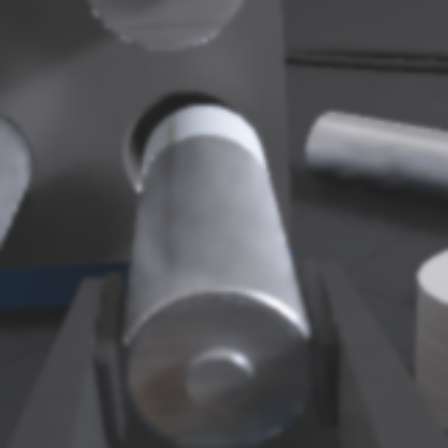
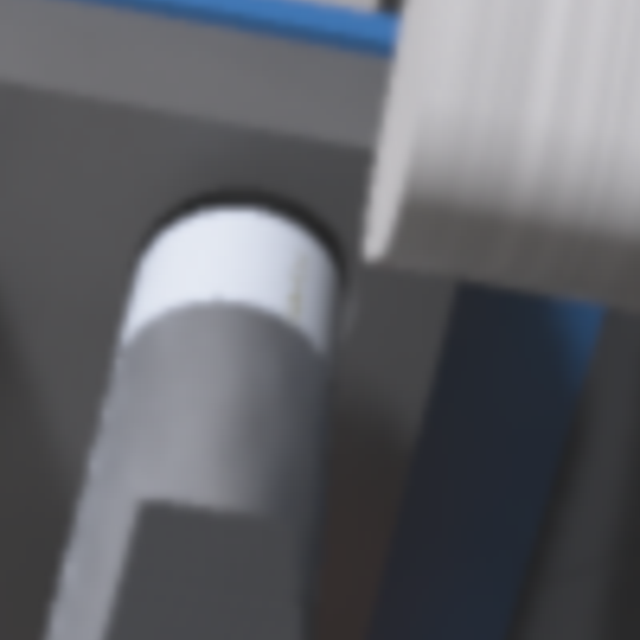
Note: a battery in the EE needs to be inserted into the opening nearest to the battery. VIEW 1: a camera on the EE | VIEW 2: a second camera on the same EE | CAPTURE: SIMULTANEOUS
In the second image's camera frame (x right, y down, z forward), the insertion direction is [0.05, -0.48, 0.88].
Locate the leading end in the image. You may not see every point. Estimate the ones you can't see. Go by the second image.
(239, 300)
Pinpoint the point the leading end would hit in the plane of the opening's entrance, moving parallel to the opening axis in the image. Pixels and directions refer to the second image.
(245, 265)
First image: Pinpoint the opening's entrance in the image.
(187, 152)
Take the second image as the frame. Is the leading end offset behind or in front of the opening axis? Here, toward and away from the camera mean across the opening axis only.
in front
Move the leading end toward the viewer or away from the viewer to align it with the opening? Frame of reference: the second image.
away
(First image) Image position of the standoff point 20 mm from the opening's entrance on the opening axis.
(187, 191)
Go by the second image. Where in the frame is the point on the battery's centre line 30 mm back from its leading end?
(209, 476)
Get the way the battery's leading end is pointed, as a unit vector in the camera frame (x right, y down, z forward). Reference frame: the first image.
[-0.02, -0.25, 0.97]
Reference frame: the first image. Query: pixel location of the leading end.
(203, 162)
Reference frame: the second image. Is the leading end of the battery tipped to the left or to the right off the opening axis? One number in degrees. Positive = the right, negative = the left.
0.0
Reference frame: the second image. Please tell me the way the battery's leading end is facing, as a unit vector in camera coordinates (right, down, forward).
[0.05, -0.48, 0.87]
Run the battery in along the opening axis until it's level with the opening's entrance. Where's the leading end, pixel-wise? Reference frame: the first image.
(202, 149)
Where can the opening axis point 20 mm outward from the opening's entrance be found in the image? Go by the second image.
(226, 396)
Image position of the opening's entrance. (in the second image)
(244, 289)
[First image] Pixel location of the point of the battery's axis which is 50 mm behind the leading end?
(212, 291)
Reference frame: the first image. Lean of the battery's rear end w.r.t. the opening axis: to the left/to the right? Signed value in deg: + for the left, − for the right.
+0.1
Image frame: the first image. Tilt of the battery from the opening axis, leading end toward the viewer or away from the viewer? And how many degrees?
0.0 degrees
